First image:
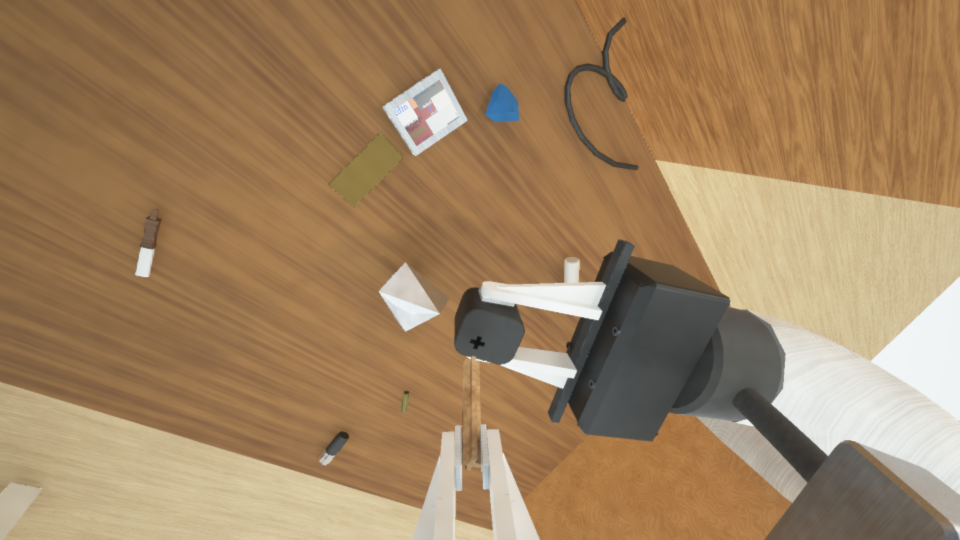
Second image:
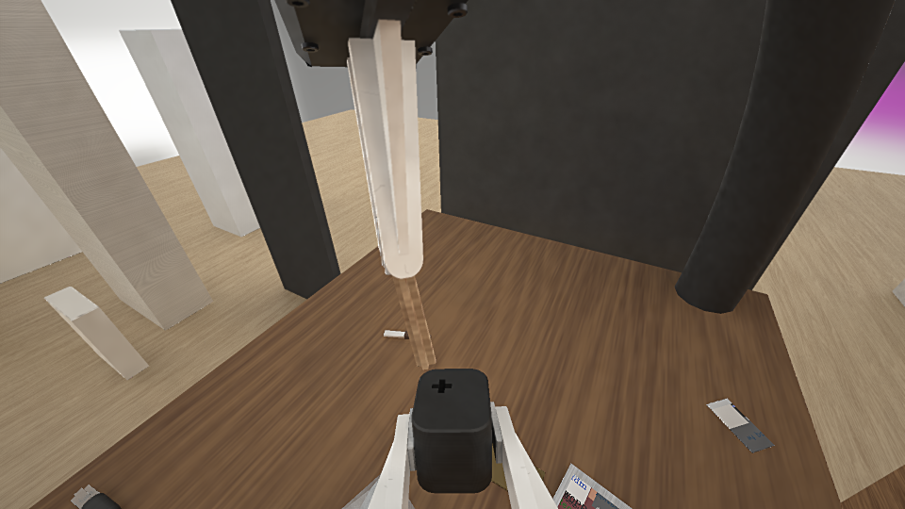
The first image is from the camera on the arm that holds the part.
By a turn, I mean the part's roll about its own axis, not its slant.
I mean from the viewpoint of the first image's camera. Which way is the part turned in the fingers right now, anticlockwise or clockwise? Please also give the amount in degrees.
20° clockwise
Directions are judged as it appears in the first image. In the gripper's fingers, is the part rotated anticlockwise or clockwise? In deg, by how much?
20° clockwise
